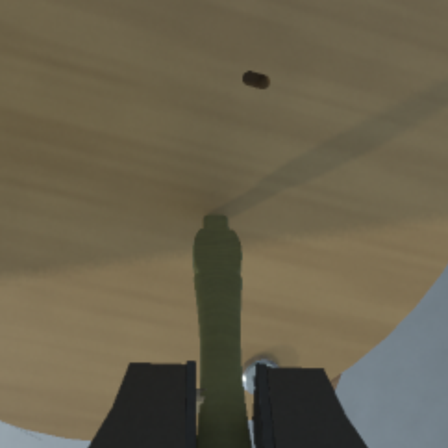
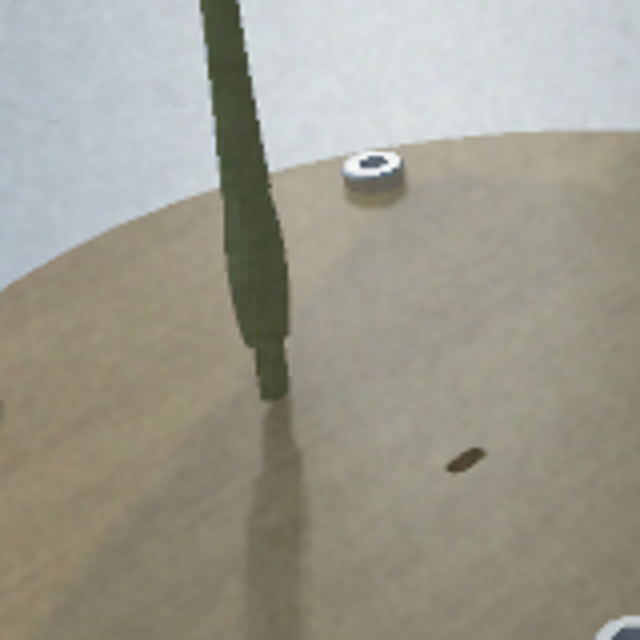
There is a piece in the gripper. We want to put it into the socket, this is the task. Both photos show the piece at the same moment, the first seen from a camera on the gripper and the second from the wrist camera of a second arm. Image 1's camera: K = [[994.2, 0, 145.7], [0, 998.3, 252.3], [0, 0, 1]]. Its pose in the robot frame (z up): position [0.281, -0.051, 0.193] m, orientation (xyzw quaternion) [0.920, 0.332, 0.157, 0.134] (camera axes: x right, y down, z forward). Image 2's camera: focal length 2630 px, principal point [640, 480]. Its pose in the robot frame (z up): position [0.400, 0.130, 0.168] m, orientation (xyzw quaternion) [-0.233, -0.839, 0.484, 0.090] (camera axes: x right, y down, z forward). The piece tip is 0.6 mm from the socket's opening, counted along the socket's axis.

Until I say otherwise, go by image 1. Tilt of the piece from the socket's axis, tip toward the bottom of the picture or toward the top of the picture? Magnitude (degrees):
Up, 6.9 deg

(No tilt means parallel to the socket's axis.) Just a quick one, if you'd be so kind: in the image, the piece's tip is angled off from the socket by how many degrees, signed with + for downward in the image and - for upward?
-6.9°

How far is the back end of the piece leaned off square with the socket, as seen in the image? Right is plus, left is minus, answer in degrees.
-14.1°

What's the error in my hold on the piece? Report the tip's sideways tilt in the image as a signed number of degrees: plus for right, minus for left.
14.1°

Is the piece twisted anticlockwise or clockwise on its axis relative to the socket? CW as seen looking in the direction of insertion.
Anticlockwise

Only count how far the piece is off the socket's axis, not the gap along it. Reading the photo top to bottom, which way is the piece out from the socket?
Toward the bottom

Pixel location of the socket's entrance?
[256, 80]

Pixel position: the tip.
[215, 219]

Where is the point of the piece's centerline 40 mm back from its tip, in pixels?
[221, 379]

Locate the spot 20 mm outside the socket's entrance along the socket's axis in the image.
[305, 112]

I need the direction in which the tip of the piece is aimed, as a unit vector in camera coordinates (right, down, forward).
[0.05, -0.47, 0.88]

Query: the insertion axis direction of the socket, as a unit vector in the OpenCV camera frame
[-0.20, -0.35, 0.91]

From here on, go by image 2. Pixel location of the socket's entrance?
[466, 460]

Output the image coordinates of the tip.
[276, 396]

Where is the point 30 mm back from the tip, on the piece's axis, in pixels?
[225, 45]

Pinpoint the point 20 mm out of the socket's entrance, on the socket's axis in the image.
[438, 240]

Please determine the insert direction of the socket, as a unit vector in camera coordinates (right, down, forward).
[0.07, 0.85, 0.52]

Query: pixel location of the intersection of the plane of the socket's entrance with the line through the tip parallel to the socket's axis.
[277, 402]

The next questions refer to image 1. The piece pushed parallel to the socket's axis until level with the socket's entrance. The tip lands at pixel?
[214, 218]

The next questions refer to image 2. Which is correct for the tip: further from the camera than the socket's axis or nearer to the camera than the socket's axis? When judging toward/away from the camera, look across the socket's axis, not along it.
Further

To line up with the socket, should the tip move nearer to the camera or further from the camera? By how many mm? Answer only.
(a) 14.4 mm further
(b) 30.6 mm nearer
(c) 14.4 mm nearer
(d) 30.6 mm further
c

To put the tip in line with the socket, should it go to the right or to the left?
Right
